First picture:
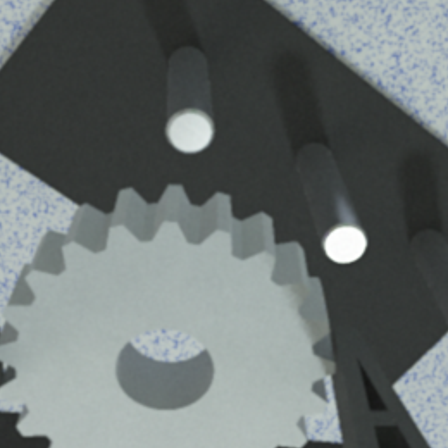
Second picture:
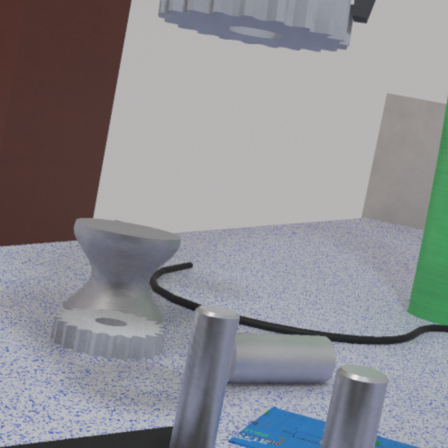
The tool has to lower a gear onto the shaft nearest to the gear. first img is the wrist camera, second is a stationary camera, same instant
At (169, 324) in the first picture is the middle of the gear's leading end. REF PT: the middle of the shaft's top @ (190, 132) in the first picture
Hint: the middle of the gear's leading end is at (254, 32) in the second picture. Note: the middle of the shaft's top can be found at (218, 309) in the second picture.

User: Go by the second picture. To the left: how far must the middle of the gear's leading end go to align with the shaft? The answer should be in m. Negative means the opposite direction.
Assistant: -0.005
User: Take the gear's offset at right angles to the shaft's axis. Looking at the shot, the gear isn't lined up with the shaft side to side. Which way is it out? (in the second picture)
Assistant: Left
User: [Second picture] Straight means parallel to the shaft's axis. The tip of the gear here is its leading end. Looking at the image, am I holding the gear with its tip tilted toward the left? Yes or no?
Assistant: No
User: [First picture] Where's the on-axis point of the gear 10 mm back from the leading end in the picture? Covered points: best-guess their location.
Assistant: (165, 363)
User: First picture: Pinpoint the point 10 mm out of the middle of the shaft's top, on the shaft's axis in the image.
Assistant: (190, 148)
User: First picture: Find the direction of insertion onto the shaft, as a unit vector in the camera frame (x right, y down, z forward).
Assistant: [-0.06, -0.31, 0.95]
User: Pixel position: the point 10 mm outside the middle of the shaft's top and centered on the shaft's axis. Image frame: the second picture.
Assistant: (224, 277)
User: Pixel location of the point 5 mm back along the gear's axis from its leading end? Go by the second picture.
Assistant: (257, 15)
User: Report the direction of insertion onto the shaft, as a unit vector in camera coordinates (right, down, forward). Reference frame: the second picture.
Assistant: [-0.20, 0.98, 0.09]
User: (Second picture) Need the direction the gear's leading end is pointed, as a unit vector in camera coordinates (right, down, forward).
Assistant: [-0.14, 0.99, 0.09]
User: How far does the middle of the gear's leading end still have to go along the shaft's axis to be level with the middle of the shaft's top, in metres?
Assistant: 0.083 m
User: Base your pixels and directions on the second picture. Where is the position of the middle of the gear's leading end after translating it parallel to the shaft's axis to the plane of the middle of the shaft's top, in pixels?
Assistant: (202, 306)
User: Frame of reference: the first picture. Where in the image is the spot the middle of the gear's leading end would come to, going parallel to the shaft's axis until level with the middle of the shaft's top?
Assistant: (172, 132)
